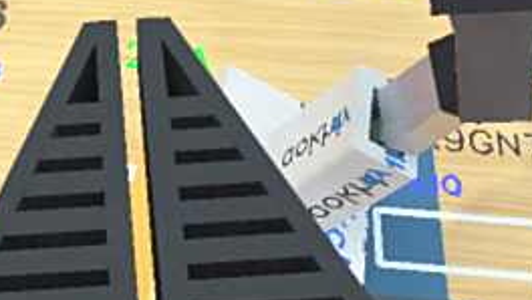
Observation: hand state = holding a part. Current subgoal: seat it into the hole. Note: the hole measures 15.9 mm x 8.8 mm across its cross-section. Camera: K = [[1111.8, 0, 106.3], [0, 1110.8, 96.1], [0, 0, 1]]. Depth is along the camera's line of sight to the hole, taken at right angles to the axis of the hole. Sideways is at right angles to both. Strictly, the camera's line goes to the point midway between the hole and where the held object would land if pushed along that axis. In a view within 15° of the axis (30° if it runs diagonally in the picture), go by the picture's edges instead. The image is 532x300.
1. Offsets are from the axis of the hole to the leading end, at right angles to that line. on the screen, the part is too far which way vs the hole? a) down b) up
a
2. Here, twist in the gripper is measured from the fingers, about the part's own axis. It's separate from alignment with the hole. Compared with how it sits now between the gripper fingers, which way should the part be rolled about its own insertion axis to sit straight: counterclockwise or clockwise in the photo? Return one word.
clockwise
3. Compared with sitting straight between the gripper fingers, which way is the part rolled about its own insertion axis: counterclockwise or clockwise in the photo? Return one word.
counterclockwise
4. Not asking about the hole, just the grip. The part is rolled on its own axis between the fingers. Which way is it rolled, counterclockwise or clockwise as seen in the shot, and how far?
Counterclockwise, 12°
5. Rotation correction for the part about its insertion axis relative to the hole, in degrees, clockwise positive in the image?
+12
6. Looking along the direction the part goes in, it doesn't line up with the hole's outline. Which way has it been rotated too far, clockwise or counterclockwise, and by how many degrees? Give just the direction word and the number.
counterclockwise 12
